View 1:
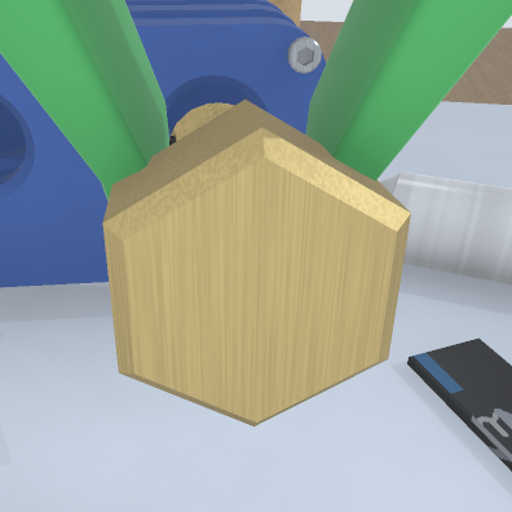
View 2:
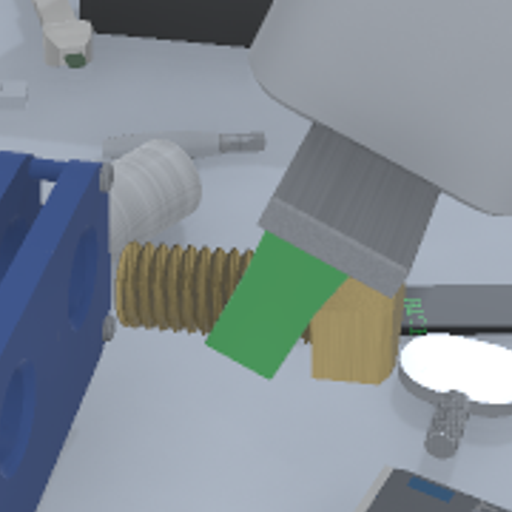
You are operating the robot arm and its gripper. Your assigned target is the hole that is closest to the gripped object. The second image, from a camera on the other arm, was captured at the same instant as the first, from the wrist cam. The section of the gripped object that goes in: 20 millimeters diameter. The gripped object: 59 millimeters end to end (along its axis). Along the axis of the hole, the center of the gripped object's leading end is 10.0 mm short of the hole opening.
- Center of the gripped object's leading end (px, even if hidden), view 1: (217, 154)
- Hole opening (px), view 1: (213, 136)
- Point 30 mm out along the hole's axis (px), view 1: (229, 198)
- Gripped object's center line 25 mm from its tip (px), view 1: (229, 197)
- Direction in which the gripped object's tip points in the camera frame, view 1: [-0.09, -0.48, 0.87]
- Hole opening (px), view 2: (83, 277)
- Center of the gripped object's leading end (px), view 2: (126, 284)
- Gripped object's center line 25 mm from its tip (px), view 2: (237, 293)
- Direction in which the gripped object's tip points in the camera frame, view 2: [-0.95, -0.10, 0.30]
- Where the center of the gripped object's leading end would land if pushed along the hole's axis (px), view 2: (83, 277)
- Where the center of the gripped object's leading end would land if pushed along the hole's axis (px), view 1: (213, 136)

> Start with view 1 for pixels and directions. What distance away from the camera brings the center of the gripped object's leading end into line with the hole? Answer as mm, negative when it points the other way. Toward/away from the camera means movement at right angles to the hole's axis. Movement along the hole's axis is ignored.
0.1

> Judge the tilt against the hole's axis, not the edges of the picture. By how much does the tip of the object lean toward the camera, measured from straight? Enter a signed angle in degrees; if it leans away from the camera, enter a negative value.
-5°

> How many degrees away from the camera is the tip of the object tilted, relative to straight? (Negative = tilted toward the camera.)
5°
